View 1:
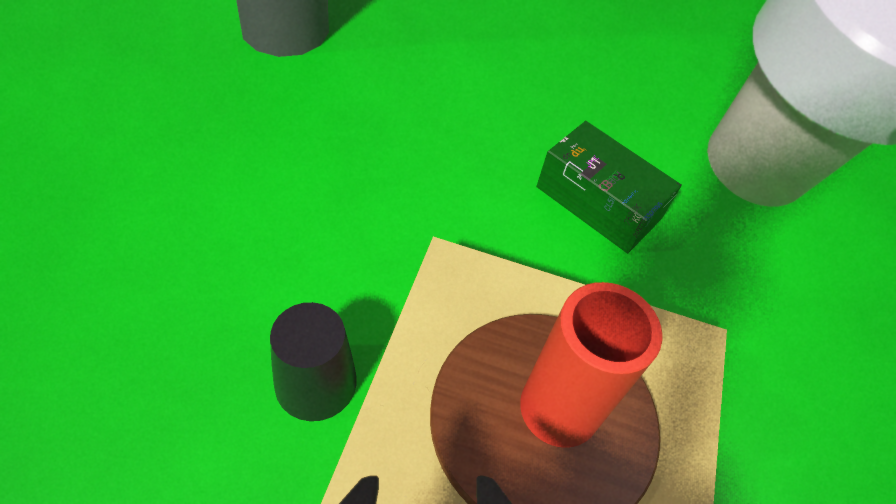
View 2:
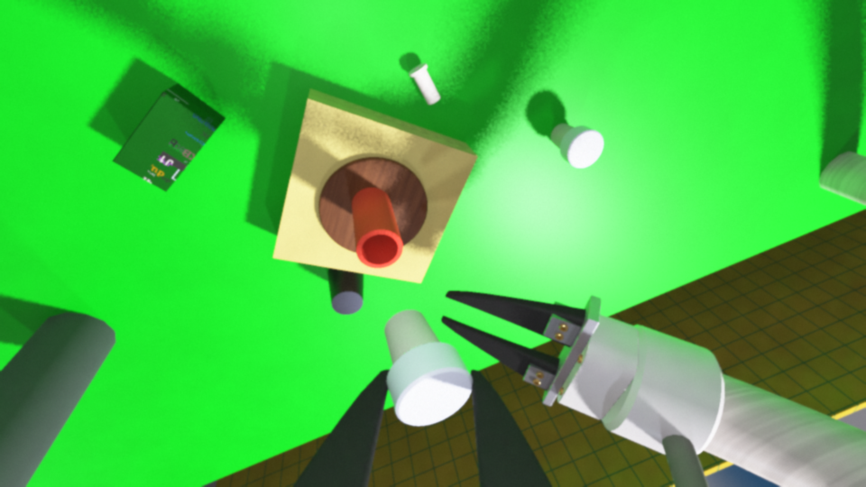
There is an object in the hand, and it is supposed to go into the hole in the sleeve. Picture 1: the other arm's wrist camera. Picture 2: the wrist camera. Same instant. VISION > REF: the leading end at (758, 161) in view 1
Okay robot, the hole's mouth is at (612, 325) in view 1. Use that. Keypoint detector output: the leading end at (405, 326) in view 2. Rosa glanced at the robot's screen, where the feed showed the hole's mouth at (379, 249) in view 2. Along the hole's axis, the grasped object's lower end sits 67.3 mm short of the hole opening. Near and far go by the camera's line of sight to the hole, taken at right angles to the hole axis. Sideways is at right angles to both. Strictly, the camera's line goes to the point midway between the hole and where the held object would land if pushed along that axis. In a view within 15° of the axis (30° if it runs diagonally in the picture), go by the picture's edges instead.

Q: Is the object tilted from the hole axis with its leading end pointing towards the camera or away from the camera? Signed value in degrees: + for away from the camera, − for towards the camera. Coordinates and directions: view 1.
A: 6
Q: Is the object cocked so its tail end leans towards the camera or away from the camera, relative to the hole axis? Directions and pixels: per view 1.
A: towards
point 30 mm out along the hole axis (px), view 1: (652, 261)
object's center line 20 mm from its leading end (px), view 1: (830, 84)
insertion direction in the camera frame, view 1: [-0.10, 0.56, 0.82]
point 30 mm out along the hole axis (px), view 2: (386, 281)
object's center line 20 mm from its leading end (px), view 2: (420, 361)
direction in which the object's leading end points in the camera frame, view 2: [-0.37, -0.51, 0.78]
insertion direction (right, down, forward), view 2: [-0.24, -0.54, 0.81]
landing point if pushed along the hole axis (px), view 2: (386, 242)
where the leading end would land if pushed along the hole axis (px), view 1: (632, 338)
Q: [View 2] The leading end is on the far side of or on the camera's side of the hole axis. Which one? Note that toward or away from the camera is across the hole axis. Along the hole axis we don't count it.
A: camera's side
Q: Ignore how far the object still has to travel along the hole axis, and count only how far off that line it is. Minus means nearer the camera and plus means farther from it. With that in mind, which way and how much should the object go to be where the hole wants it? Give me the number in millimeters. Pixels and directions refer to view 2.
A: +4.2 mm
